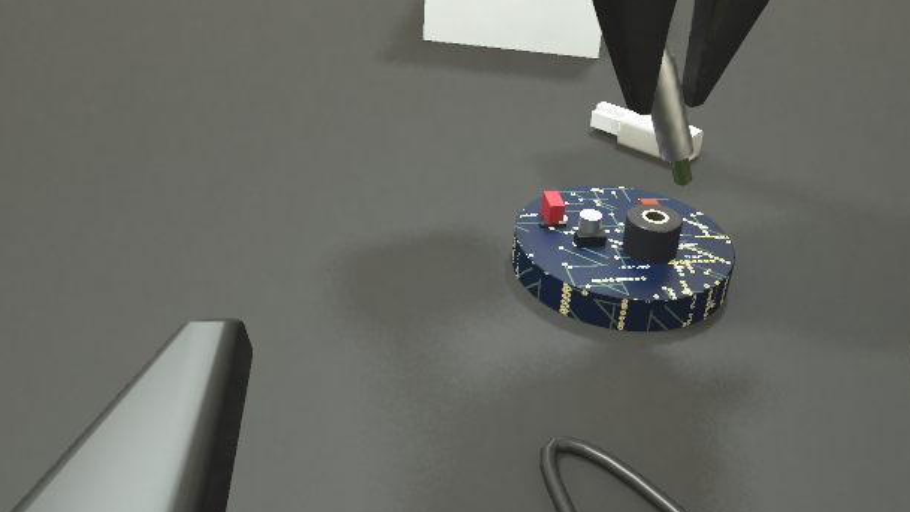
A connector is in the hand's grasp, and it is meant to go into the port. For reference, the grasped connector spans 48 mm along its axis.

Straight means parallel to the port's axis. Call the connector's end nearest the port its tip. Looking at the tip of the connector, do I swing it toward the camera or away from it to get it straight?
Toward

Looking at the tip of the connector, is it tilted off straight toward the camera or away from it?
Away

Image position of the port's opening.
[655, 216]

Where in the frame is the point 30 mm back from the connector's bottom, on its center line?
[664, 96]

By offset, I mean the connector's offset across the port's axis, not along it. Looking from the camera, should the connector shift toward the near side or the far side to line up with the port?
Near side

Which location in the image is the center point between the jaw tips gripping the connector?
[665, 107]

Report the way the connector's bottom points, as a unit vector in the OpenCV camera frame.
[0.30, 0.78, 0.55]

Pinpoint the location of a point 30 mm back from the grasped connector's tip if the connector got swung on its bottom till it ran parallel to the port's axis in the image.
[702, 89]

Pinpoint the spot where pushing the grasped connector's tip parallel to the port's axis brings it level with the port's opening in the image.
[676, 217]

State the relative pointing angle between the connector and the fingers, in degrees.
22 degrees

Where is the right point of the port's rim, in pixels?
[665, 218]

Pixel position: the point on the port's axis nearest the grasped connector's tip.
[662, 180]

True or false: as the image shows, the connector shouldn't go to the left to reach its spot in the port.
False

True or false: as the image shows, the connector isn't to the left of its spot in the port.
True

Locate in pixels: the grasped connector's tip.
[683, 181]

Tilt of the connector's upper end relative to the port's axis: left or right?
left

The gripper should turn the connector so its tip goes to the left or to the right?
So the tip goes to the left.

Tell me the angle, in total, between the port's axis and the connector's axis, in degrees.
22 degrees
